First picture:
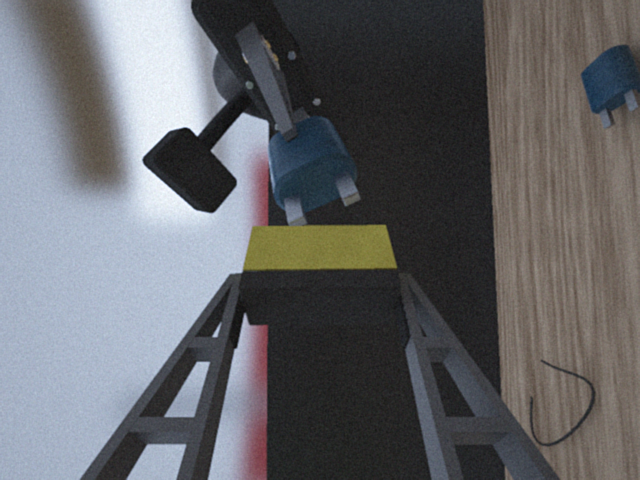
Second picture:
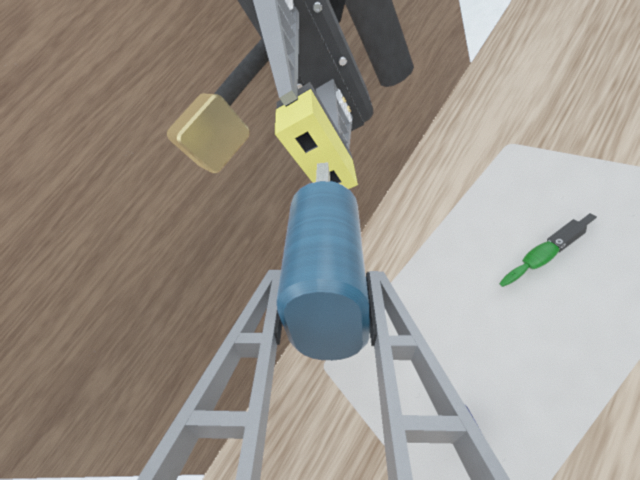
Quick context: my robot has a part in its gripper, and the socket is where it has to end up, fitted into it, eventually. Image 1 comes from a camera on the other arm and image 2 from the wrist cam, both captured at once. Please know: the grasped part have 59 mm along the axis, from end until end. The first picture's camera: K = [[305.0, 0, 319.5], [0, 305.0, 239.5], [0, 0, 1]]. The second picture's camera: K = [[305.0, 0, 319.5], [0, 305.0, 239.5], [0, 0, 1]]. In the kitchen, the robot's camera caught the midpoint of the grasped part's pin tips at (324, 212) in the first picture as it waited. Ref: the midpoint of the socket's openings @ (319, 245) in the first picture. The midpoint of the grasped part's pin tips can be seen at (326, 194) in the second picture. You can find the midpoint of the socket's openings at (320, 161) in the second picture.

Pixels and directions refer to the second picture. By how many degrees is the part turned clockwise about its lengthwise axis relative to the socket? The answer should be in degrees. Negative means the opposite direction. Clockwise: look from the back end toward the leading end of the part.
22.1
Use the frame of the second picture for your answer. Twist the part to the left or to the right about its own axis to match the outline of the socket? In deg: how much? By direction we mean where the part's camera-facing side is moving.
22.1 degrees left
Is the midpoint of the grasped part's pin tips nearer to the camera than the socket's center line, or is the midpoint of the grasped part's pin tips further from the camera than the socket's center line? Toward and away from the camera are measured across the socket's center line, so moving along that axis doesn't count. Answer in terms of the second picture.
further
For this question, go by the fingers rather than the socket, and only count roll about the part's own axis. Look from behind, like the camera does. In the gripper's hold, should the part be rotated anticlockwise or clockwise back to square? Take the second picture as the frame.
It should be rotated clockwise by 6.6 degrees.
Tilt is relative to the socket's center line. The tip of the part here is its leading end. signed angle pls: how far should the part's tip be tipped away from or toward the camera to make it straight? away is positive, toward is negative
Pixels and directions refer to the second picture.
-9.4°
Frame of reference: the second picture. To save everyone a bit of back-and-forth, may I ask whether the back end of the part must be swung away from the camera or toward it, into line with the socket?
Away
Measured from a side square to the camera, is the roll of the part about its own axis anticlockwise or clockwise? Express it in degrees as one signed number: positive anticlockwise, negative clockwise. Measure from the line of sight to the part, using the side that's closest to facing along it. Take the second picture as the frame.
6.6
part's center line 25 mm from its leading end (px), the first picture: (313, 177)
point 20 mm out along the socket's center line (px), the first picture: (318, 208)
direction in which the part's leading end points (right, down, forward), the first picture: [0.19, 0.67, -0.72]
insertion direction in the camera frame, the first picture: [0.01, 0.68, -0.73]
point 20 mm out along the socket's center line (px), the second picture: (323, 195)
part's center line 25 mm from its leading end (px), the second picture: (326, 238)
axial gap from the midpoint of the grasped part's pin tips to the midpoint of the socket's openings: 18.2 mm
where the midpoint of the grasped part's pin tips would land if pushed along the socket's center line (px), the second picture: (323, 164)
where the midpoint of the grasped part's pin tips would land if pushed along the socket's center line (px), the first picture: (325, 246)
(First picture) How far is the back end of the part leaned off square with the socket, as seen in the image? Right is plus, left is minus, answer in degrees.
-10.2°
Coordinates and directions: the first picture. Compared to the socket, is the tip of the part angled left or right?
Right.
